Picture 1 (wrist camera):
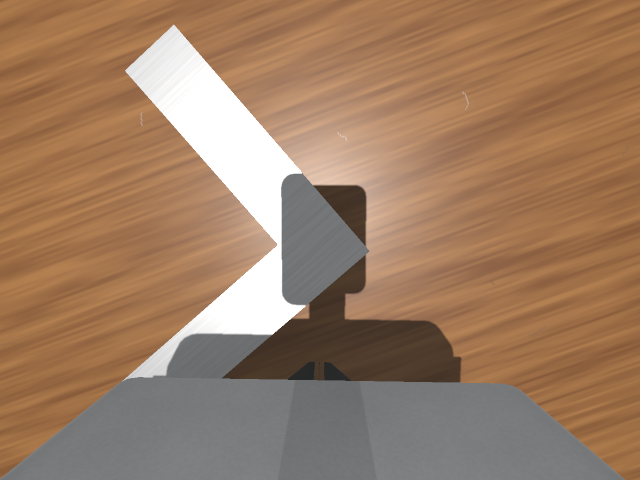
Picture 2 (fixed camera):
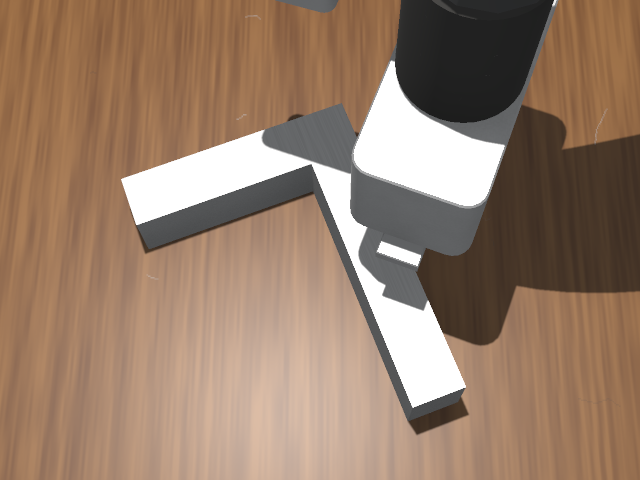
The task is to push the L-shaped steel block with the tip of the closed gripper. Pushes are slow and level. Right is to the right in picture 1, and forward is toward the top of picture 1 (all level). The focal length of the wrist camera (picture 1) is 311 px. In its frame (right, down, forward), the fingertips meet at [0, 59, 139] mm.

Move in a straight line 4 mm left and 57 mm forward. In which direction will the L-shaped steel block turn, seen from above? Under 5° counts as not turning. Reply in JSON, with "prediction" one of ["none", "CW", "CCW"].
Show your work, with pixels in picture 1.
The push goes from [319, 371] to [310, 243].
In picture 1, it goes mostly up.
The center of mass is at [226, 267].
The push's line passes right of the center of mass.
Pushing up, right of the center of mass, turns it counterclockwise.
Answer: {"prediction": "CCW"}

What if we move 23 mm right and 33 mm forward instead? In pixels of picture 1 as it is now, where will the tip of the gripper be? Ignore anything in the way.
[372, 297]
